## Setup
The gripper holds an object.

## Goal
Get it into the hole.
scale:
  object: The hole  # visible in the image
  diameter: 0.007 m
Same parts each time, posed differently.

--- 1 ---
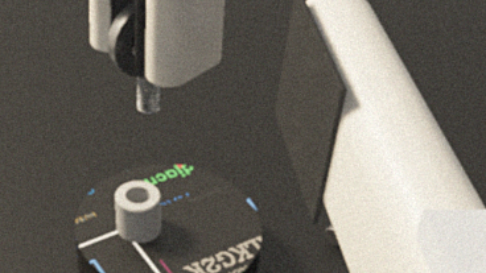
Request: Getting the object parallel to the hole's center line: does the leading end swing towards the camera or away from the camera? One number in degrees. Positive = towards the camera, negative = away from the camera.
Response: 1
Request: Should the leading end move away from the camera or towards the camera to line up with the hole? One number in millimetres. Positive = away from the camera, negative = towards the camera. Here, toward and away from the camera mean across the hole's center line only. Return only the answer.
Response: -2

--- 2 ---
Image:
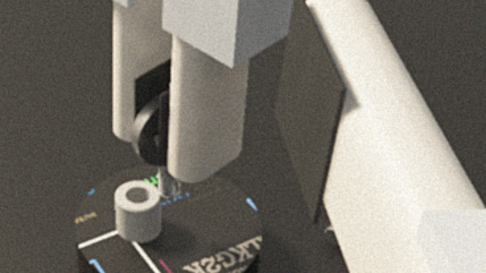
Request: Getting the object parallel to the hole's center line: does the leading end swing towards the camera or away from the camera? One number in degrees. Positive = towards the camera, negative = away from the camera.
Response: 3
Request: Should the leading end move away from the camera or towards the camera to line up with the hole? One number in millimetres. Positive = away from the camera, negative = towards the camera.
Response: 2
